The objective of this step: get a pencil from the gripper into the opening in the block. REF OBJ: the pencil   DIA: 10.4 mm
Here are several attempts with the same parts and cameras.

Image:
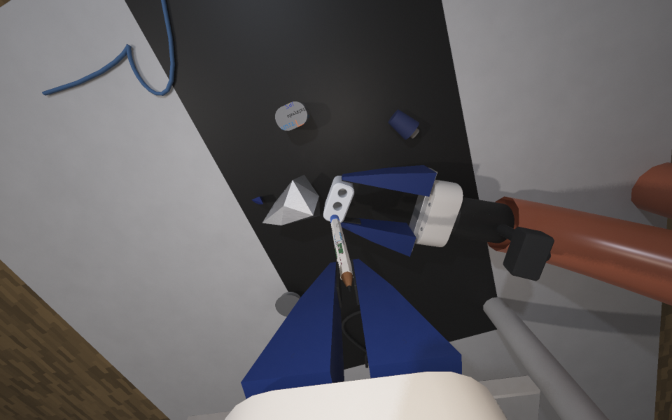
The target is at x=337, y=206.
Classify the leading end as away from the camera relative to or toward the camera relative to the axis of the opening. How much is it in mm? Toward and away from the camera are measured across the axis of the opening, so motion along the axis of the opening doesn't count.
Away, 8.1 mm

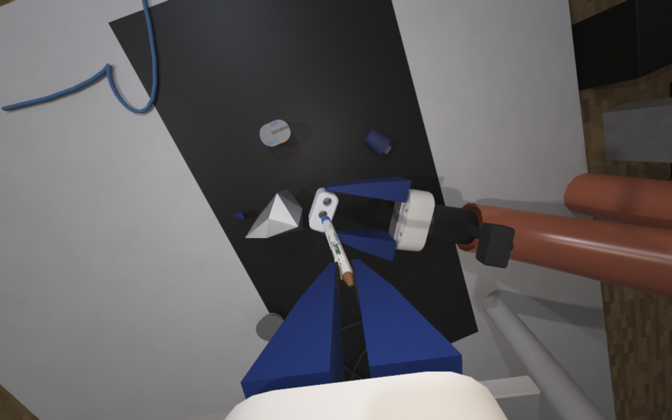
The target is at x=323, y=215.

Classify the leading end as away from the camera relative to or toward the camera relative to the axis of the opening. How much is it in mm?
Toward, 2.5 mm
